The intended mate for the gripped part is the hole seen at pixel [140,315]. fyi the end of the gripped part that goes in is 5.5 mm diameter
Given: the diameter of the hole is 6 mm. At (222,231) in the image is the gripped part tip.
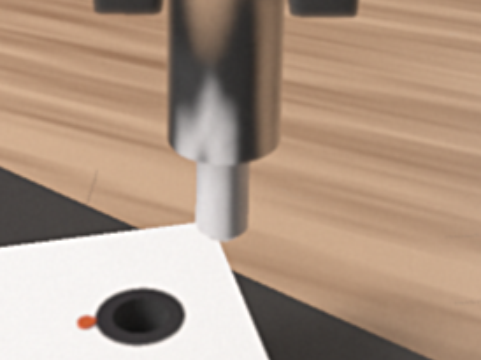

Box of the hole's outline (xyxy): [112, 298, 168, 334]
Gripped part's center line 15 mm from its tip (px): (224,100)
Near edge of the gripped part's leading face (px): (222,241)
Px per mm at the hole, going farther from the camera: 6.0
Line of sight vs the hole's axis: 53 degrees
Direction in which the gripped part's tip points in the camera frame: [-0.02, 0.96, 0.28]
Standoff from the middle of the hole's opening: 10.4 mm
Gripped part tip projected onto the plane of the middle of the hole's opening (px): (220,316)

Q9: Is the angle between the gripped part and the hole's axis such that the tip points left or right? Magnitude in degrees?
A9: 0 degrees
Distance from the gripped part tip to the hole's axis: 8.6 mm
